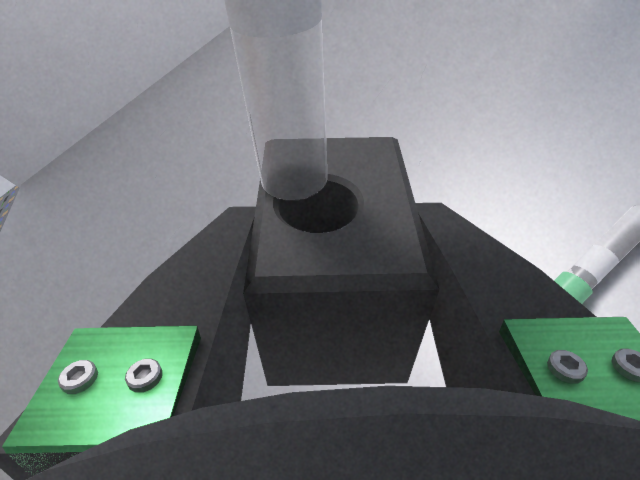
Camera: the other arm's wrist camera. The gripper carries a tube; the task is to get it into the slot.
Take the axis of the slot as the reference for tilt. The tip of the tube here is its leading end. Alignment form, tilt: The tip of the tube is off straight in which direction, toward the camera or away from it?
The tip is off straight by 2° away from the camera.
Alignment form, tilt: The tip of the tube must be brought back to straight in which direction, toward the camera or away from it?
The tip must be brought back 2° toward the camera.
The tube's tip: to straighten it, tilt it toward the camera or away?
Toward, by 2°.
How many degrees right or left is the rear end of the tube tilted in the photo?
2° left.
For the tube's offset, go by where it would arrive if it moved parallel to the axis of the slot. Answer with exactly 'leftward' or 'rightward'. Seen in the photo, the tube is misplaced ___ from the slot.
leftward
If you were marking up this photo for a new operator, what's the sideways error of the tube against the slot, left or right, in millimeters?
Left, 5.5 mm
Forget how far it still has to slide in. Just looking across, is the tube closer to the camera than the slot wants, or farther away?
farther away
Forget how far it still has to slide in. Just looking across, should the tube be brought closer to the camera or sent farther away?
closer
